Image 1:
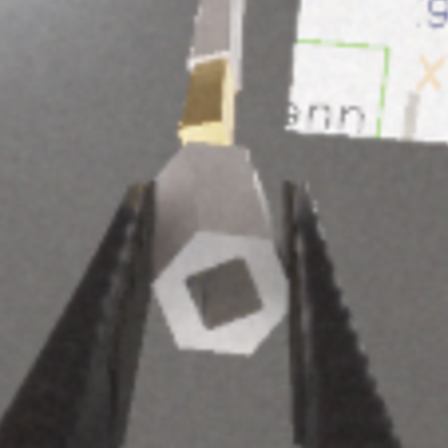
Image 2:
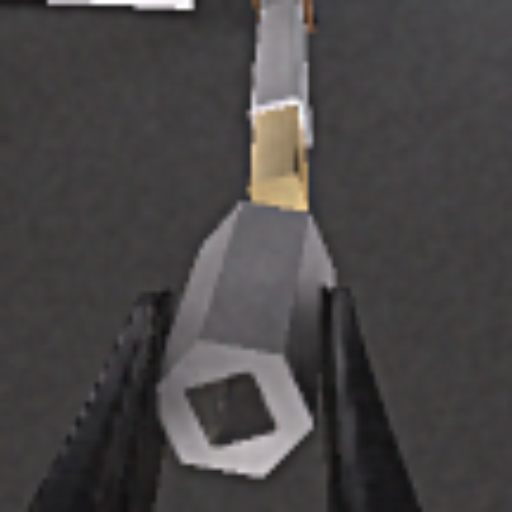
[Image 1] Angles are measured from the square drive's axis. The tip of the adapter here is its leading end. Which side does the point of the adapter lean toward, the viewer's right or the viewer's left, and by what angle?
The viewer's left, 5°
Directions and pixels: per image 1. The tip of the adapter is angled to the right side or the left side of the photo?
It is angled to the left side.
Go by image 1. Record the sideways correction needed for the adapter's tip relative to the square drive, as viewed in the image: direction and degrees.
Right, 5°
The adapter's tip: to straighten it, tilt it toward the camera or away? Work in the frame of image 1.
Toward, by 4°.
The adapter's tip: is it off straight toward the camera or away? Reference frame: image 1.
Away, by 4°.
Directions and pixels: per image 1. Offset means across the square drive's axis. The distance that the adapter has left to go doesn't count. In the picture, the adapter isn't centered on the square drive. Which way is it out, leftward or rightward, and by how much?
Rightward, 1.1 mm
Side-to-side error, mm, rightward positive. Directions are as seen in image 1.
1.1 mm
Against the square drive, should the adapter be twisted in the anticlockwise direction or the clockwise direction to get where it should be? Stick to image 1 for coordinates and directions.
clockwise
